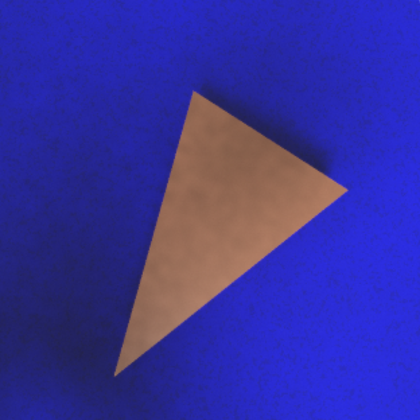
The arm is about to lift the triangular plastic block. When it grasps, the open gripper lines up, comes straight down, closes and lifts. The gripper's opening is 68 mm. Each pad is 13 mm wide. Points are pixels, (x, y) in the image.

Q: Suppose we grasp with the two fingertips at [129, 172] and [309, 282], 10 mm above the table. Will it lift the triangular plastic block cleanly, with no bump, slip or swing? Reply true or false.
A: true
